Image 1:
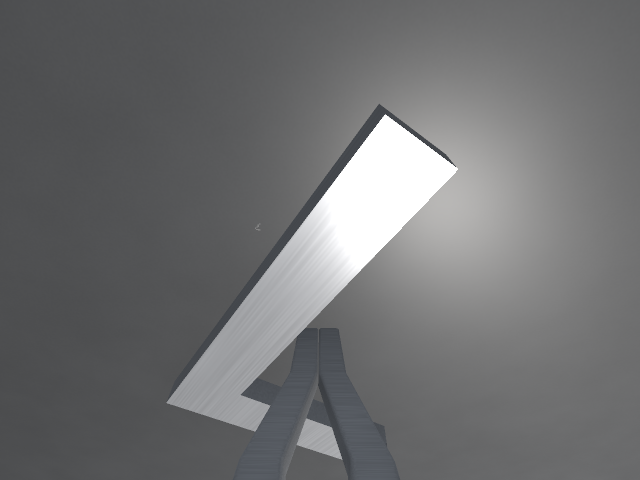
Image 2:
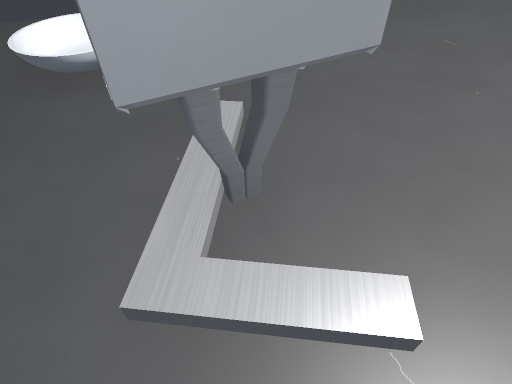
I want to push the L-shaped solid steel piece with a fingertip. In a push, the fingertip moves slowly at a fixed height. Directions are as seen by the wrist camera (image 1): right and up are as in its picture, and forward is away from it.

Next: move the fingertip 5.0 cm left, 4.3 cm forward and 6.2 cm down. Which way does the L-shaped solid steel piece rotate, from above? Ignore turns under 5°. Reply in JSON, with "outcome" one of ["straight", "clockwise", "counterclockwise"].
{"outcome": "straight"}
